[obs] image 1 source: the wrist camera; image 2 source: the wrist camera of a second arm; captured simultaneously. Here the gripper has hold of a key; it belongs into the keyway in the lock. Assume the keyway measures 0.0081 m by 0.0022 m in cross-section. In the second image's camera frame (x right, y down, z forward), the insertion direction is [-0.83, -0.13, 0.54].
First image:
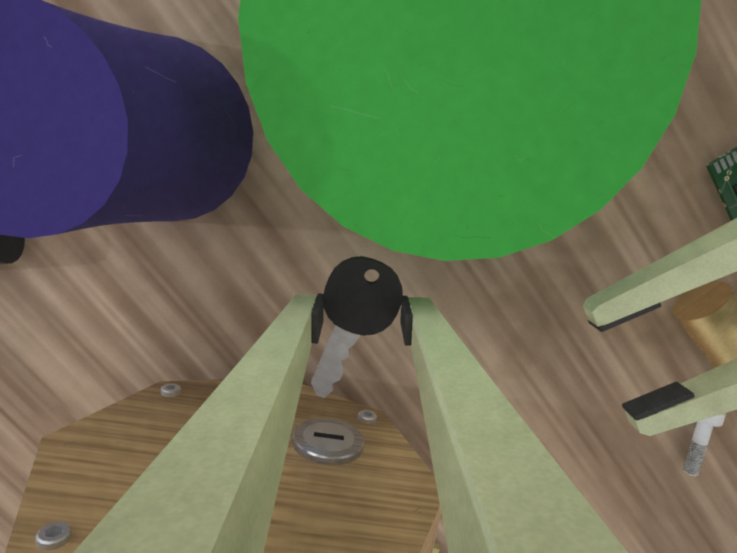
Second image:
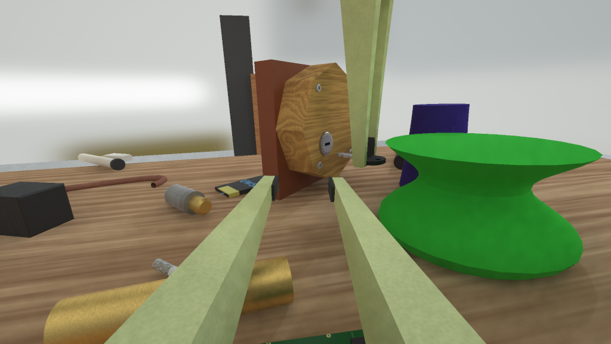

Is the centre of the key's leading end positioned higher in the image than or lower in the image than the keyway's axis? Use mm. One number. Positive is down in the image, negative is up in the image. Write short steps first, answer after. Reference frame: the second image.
Tip at (337, 154), keyway at (327, 144)
Gap along the axis ≈ 7.3 mm
Pushed straight in, it lands at (329, 153)
Its miss has a component of 9.0 px down in the image
Scale that way ≈ 1.24 px/mm
Offset = 9.0 / 1.24 = 7.3 mm
Answer: 7.3

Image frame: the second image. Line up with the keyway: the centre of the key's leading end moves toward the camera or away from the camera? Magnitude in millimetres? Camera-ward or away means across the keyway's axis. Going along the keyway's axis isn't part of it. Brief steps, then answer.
The second image: tip at (337, 154), keyway at (327, 144)
The first image: tip at (320, 395), keyway at (328, 436)
Let g be the gap along the axis, d the offset away from the second image's camera, and s the offset downward in the second image
s ≈ 7.3 mm
In the second image it looks 9.1 mm out along the axis: 0.87 g + 0.49 d - 0.01 s = 9.1
In the first image it looks -4.0 mm across the axis (right is positive): -0.98 d + 0.2 s = -4.0
Solving: g = 7.4 mm, d = 5.6 mm
Answer: 5.6 mm toward

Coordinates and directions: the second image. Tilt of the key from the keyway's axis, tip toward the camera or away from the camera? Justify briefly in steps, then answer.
If it were straight, the key would be seen about 63° from end-on
It's seen about 50° from end-on
Its tail end leans 63 - 50 = 13° toward the camera, so its tip points away from the camera
Answer: Away

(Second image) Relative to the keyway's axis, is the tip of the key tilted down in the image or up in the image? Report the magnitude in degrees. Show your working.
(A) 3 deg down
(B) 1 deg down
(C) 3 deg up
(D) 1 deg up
Tip at (337, 154)
30 mm back along its center line: (369, 159)
If it were straight, that would be at (373, 157)
The difference has a component of 2.3 px down in the image
At about 1.36 px/mm, that's 2.3 / 1.36 = 1.7 mm
Its tail end leans asin(1.7 / 30) = 3° that way, so its tip points up in the image
Answer: C

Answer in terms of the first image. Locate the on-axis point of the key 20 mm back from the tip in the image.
(347, 332)

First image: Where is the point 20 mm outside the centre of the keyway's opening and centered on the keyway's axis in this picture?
(339, 368)

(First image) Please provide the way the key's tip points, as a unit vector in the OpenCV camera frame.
[-0.38, 0.89, 0.23]

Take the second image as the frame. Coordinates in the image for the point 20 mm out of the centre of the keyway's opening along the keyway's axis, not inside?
(350, 145)

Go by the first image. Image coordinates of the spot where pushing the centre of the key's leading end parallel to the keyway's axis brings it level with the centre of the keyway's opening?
(317, 418)

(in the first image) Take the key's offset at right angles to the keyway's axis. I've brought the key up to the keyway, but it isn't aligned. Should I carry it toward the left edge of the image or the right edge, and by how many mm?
The right edge, 3.9 mm

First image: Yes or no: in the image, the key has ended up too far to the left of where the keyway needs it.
Yes

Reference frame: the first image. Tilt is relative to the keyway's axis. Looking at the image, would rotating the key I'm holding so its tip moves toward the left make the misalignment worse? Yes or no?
Yes

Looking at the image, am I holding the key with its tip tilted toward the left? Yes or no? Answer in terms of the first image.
Yes
